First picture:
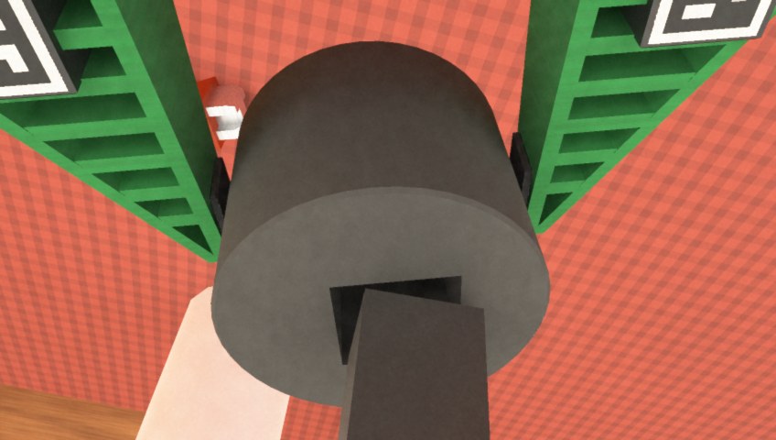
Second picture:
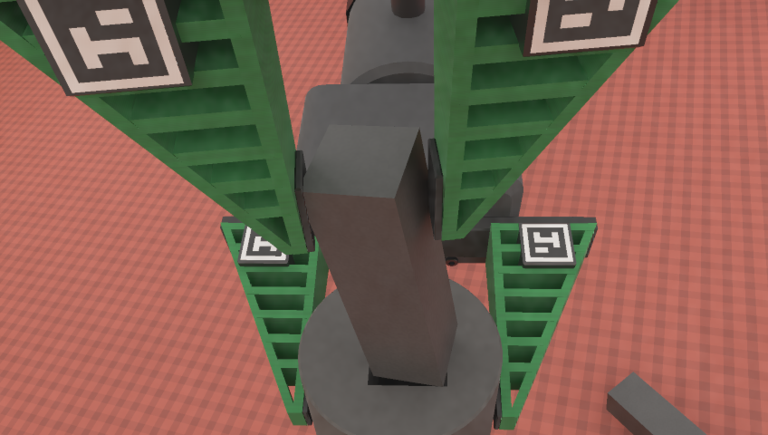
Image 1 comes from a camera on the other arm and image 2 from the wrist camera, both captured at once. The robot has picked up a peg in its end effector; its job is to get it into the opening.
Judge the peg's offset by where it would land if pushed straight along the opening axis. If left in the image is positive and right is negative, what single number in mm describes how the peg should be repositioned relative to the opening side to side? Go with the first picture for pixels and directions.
+2.2 mm
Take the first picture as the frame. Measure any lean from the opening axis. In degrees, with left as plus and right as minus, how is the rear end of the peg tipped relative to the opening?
+8°
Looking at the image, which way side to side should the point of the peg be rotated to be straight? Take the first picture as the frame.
Left
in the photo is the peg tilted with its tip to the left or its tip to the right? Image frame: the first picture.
right
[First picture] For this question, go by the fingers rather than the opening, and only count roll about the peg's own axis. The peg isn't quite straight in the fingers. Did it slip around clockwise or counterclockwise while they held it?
It slipped around clockwise, 20 degrees.
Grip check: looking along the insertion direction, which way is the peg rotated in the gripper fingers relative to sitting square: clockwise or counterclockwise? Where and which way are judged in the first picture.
Clockwise
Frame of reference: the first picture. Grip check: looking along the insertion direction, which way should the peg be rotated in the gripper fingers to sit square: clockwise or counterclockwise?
Counterclockwise
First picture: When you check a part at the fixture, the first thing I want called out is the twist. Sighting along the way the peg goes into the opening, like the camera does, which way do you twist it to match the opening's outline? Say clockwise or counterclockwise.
counterclockwise
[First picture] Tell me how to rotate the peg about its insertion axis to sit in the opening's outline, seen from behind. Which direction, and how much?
Counterclockwise, 13 degrees
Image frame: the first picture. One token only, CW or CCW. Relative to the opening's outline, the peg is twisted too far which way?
CW
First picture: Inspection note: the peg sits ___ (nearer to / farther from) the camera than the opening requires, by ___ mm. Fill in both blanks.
Farther from, 0.8 mm
